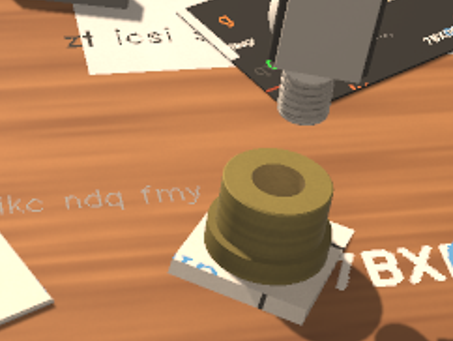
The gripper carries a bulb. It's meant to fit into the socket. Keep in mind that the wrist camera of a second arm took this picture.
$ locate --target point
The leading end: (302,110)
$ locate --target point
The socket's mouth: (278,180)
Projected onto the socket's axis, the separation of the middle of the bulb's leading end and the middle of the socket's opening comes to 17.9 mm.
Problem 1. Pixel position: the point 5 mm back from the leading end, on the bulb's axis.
(305,92)

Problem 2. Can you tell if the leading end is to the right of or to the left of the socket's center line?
Right

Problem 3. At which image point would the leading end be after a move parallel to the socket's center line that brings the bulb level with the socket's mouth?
(289,174)

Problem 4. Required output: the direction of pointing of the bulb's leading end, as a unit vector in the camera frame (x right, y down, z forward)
[-0.09, 0.75, 0.65]

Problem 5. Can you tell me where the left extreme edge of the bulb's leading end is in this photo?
(277,106)

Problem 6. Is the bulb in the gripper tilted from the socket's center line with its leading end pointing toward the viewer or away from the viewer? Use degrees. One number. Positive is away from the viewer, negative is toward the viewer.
3

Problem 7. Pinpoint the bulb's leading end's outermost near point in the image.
(299,126)
